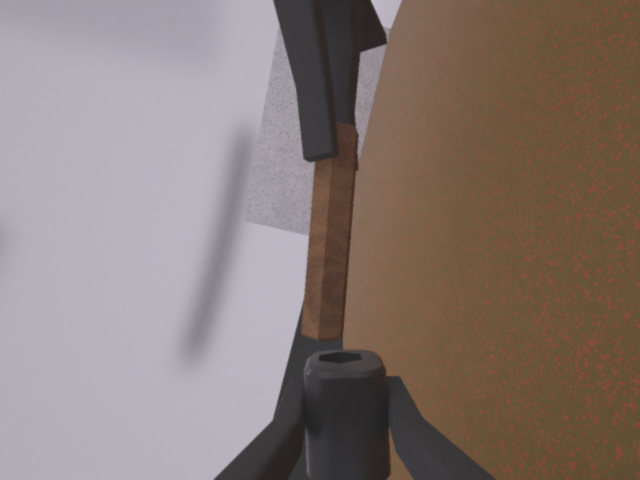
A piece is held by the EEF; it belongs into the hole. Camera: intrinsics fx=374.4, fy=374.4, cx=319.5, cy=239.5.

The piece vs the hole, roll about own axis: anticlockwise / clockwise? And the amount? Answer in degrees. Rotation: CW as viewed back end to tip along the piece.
9° clockwise
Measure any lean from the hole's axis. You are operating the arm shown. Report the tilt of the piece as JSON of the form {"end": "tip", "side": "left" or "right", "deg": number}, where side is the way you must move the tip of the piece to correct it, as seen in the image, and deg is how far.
{"end": "tip", "side": "right", "deg": 7}
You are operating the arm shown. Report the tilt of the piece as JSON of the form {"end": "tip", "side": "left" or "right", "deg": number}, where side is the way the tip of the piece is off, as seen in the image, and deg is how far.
{"end": "tip", "side": "left", "deg": 7}
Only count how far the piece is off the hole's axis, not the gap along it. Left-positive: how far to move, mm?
-6 mm
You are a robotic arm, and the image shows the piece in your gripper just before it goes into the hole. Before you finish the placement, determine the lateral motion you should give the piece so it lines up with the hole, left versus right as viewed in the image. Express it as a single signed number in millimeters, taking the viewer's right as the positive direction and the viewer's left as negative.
+6 mm
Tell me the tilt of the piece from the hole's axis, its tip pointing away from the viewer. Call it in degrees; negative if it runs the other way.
3
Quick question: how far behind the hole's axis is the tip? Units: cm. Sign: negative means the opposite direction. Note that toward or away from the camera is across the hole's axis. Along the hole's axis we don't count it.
0.6
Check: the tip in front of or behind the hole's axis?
behind
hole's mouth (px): (340, 357)
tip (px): (322, 336)
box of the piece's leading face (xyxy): [305, 332, 339, 340]
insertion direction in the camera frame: [0.04, 1.00, -0.07]
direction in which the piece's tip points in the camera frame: [-0.08, 1.00, -0.02]
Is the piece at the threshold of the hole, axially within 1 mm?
no
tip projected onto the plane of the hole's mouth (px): (323, 353)
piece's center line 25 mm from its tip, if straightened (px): (319, 264)
